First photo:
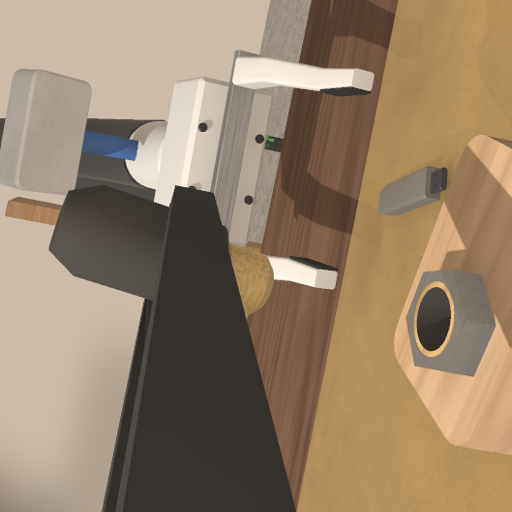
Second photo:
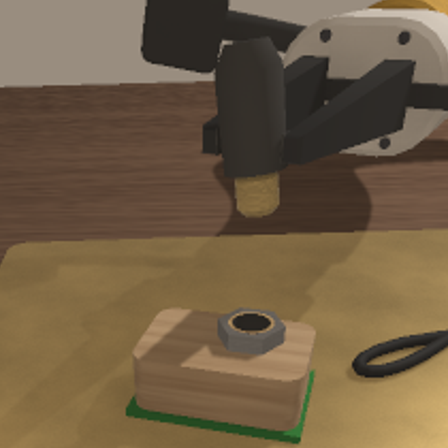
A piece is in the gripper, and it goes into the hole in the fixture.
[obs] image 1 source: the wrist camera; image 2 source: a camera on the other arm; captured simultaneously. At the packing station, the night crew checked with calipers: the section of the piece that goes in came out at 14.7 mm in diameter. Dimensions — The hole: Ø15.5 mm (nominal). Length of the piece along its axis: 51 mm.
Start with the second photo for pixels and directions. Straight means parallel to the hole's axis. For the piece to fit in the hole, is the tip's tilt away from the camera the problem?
No
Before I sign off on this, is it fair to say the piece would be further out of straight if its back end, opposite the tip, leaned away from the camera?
Yes
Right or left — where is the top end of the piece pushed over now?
It is pushed over to the left.
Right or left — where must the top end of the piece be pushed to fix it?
It must be pushed to the right.
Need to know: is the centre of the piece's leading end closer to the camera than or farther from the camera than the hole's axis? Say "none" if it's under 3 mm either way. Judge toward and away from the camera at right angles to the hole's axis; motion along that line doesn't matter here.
none
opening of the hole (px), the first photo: x=433, y=318
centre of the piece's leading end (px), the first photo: x=263, y=287
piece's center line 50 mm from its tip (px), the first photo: x=61, y=221
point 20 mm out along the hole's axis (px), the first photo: x=354, y=304
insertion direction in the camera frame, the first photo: [0.98, 0.19, 0.08]
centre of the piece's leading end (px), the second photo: x=258, y=212
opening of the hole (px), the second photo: x=251, y=322
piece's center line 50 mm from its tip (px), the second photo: x=246, y=43
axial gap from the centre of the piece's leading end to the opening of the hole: 42.6 mm
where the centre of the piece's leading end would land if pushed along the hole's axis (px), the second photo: x=251, y=322
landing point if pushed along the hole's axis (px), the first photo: x=433, y=318
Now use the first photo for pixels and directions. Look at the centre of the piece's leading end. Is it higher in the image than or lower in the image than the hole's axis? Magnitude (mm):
0.0 mm
